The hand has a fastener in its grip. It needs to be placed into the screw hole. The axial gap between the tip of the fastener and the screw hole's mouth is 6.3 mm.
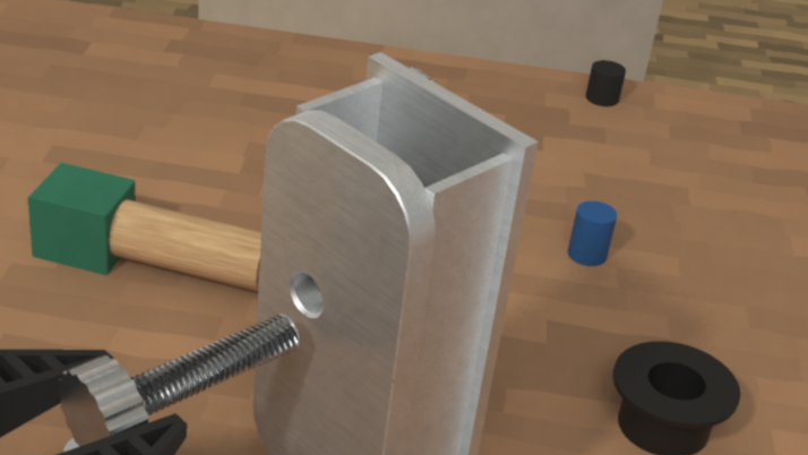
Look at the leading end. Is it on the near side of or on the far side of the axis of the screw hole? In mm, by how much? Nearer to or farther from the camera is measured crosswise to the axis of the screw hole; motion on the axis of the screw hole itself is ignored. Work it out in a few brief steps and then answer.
Leading end at (288, 332), screw hole at (305, 294)
Gap along the axis ≈ 6.3 mm
Pushed straight in, it lands at (307, 322)
Its miss has a component of 10.9 px to the far side
Scale that way ≈ 2.19 px/mm
Offset = 10.9 / 2.19 = 5.0 mm
So: Far side, 5.0 mm
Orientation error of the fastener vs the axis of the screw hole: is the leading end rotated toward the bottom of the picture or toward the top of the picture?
Down
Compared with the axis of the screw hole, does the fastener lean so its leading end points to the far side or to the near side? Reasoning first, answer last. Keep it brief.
If it were straight, the fastener would be seen about 58° from end-on
It's seen about 60° from end-on
Its rear end leans 60 - 58 = 2° to the far side, so its leading end points to the near side
So: Near side
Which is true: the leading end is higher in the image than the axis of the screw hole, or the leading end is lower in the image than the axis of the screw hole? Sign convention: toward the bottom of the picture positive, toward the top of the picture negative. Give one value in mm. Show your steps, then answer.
Leading end at (288, 332), screw hole at (305, 294)
Gap along the axis ≈ 6.3 mm
Pushed straight in, it lands at (307, 322)
Its miss has a component of 26.1 px toward the bottom of the picture
Scale that way ≈ 4.02 px/mm
Offset = 26.1 / 4.02 = 6.5 mm
So: 6.5
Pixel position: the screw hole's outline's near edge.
(316, 288)
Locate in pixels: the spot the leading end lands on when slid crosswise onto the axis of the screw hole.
(286, 303)
